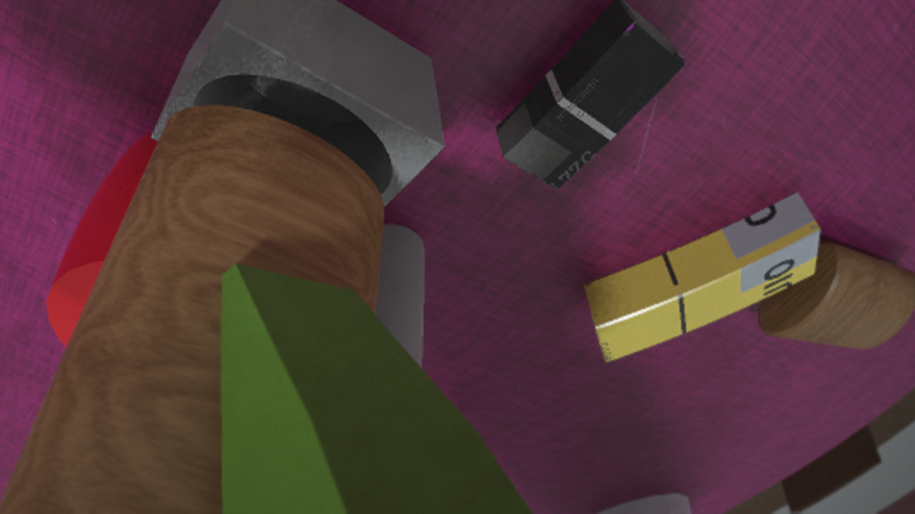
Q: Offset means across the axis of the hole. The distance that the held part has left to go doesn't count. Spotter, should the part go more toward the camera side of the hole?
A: No
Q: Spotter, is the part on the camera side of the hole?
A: Yes
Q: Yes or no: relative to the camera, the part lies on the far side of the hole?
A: No
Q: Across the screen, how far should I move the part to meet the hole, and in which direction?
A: 2.0 mm to the right
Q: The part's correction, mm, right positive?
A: 2.0 mm
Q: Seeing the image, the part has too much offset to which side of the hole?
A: The left
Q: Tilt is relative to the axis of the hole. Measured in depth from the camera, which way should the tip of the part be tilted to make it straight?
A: Away from the camera
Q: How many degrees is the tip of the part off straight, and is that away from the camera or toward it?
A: 5°, toward the camera
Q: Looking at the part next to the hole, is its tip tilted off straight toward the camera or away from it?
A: Its tip is tilted off toward the camera.
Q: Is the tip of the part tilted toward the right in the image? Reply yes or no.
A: yes
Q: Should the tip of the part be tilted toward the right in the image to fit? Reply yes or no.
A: no
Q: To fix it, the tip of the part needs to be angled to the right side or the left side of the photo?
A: It needs to be angled to the left side.
